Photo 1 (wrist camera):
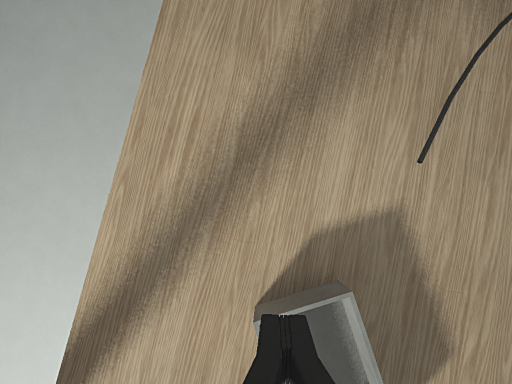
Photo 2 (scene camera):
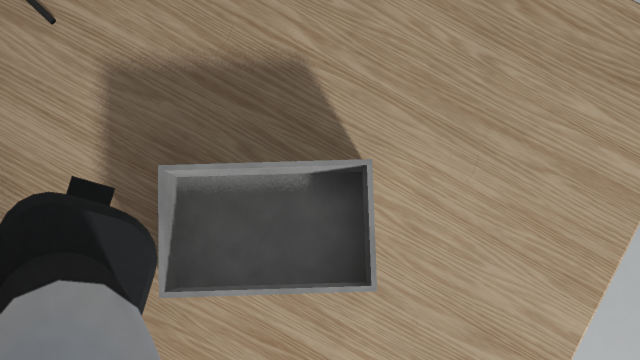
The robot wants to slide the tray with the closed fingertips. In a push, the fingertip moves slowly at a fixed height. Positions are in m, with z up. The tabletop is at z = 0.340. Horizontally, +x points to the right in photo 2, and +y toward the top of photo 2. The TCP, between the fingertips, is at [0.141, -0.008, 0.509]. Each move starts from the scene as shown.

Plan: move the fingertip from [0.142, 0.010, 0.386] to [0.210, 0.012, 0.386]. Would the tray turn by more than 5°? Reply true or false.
false

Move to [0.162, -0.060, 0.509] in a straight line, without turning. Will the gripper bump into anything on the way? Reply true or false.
false

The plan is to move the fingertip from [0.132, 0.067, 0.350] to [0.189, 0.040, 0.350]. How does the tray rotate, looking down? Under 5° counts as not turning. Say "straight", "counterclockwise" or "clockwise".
straight

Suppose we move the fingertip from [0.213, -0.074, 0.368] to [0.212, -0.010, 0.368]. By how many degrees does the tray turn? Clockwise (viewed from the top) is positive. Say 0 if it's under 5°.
17

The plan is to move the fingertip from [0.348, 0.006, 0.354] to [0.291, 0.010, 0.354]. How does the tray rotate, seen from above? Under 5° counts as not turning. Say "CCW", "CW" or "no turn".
no turn

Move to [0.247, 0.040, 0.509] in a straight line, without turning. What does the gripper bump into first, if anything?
Nothing

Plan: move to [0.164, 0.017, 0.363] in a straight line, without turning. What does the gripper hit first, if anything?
The tray

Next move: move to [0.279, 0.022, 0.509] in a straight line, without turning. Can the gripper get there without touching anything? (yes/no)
yes

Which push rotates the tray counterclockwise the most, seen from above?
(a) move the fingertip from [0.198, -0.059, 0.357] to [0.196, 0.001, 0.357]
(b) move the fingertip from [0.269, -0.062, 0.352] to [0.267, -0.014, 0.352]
(b)
